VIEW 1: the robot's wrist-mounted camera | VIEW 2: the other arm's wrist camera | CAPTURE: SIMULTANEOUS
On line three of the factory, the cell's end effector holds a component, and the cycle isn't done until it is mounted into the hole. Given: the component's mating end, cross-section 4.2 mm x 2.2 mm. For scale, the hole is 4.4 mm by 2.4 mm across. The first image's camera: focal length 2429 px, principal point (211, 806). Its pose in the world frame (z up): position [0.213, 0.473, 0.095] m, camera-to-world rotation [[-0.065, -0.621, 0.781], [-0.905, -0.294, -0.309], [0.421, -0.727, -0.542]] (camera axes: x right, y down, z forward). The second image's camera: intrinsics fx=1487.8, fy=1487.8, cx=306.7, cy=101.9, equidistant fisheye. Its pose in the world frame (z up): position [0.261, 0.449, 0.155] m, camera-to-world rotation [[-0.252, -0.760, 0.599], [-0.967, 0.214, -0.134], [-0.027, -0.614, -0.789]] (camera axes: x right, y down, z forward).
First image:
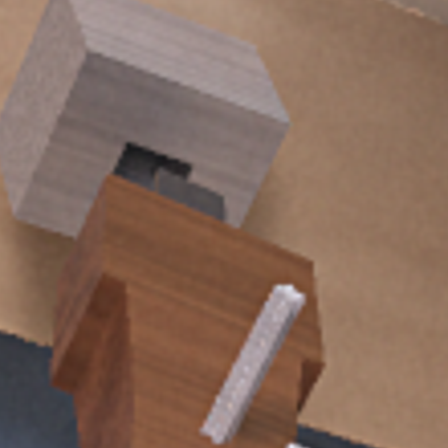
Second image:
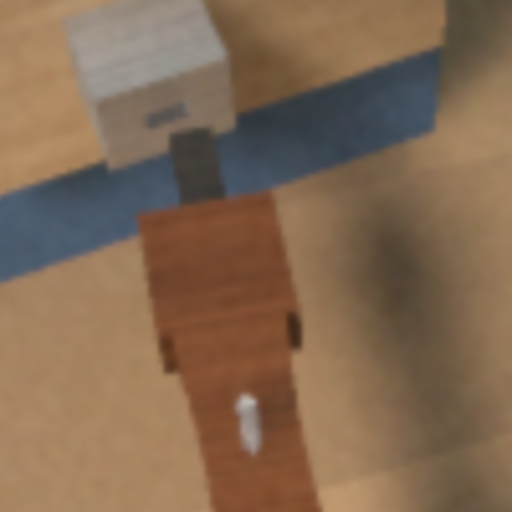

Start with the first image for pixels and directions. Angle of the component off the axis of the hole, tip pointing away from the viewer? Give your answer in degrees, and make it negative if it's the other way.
8

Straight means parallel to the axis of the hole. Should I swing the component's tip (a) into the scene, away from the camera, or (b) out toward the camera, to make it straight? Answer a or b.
b

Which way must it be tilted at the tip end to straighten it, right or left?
left

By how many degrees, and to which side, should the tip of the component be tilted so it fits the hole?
8° to the left

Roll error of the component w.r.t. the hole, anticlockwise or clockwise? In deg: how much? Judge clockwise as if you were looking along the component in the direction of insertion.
0 degrees

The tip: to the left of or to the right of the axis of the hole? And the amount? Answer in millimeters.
1.2 mm right
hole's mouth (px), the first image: (152, 171)
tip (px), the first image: (183, 196)
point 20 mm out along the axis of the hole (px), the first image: (217, 347)
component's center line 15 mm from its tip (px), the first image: (185, 310)
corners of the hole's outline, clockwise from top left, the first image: (126, 141), (194, 165), (177, 200), (110, 176)
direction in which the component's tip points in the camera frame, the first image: [-0.02, -0.60, 0.80]
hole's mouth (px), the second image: (168, 115)
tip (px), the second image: (190, 136)
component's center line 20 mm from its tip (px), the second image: (226, 318)
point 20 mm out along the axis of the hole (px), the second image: (243, 282)
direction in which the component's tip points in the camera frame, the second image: [-0.20, -0.77, 0.61]
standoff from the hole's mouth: 3.6 mm
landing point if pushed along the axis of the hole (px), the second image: (177, 108)
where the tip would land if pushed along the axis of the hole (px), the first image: (172, 167)

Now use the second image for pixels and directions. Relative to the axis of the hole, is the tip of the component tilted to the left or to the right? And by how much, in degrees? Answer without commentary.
11 degrees right

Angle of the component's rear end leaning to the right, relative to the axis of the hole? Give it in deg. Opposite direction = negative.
-11
